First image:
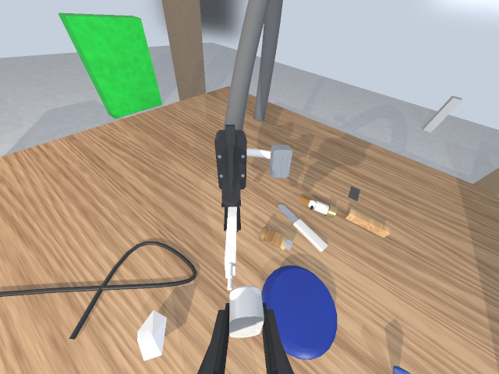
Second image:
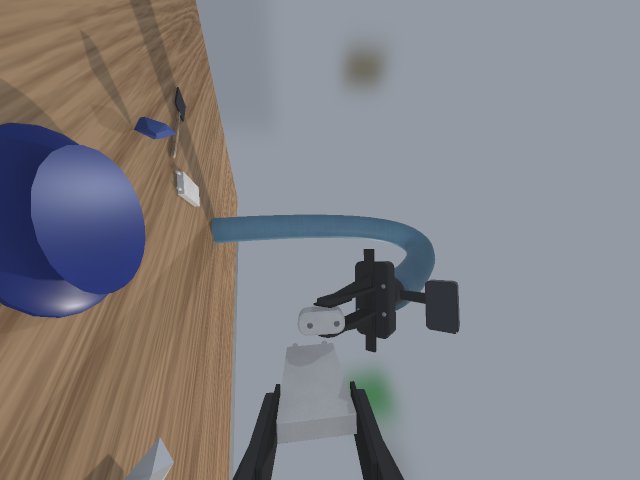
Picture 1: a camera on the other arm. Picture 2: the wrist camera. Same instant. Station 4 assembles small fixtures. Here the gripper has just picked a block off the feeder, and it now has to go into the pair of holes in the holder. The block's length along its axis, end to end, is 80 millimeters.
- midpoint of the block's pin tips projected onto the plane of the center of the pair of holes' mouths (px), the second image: (310, 336)
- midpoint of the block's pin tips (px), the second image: (309, 344)

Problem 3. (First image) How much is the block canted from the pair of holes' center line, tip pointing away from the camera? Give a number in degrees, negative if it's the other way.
+3

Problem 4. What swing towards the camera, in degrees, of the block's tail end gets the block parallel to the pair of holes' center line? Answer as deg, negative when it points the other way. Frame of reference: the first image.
-3
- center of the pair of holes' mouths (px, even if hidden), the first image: (242, 297)

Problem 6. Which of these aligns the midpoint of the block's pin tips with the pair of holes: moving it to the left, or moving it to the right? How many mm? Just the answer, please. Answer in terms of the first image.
right, 9.1 mm
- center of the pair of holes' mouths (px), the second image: (323, 324)
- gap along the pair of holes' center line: 14.1 mm

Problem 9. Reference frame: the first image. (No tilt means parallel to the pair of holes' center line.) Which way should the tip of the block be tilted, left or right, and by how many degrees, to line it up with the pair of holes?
Right, 2 degrees

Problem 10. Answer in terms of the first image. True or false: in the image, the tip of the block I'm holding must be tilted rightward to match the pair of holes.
True
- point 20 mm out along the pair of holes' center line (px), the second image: (324, 335)
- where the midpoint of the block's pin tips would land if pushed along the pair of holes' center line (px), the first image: (229, 305)
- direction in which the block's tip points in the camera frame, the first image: [0.04, 0.64, -0.76]

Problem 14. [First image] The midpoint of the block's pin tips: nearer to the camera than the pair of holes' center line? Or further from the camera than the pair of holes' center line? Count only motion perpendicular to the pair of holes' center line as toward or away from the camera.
further
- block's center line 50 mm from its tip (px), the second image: (313, 384)
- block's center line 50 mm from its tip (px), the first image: (232, 229)
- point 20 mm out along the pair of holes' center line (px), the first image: (241, 268)
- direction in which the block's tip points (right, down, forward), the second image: [-0.09, 0.04, 1.00]
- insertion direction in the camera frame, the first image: [0.08, 0.60, -0.79]
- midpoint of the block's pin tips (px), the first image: (229, 284)

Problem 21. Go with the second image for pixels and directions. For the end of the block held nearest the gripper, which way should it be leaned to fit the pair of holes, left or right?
left

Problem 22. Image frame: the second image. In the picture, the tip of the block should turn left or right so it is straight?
right
